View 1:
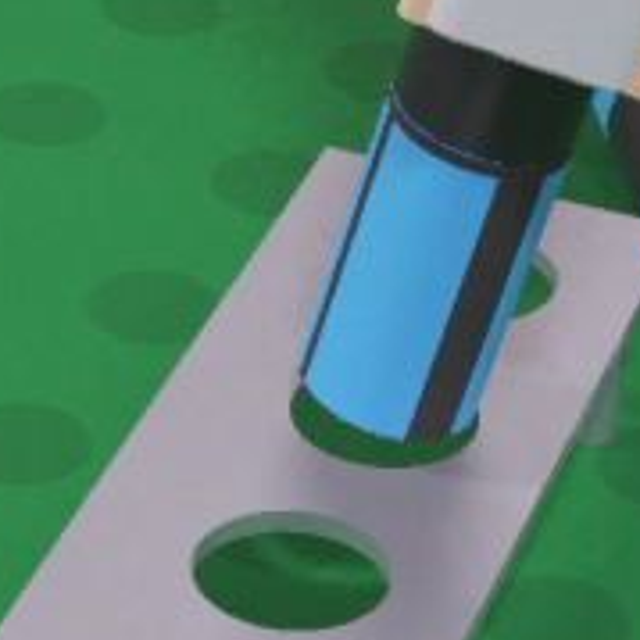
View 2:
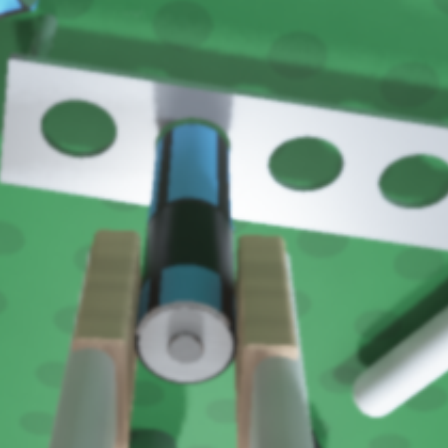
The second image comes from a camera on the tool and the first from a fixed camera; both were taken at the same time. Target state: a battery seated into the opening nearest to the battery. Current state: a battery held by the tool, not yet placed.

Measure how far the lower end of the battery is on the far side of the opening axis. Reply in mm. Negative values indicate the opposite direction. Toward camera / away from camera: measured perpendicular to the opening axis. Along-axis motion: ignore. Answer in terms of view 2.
0
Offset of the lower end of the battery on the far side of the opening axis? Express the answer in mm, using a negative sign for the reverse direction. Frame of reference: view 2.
0
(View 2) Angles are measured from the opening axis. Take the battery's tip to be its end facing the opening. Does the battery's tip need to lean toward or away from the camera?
It needs to lean toward the camera.
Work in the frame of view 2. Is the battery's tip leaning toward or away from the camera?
It's leaning away from the camera.
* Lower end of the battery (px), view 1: (386, 385)
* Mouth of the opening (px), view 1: (384, 413)
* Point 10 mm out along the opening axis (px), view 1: (391, 328)
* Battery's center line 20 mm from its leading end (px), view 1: (444, 224)
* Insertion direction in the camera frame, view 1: [-0.07, 0.82, 0.57]
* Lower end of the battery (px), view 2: (192, 156)
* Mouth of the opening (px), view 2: (192, 147)
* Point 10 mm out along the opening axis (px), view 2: (191, 175)
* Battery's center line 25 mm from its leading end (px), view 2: (190, 215)
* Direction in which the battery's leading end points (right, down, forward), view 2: [0.04, -0.37, 0.93]
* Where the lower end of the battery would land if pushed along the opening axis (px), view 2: (192, 147)
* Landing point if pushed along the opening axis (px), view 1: (384, 413)
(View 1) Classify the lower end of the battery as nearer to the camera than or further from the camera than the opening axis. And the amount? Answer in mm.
0 mm
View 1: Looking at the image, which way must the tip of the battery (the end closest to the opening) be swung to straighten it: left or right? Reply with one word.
right
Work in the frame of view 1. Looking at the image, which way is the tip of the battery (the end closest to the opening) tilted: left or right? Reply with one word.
left
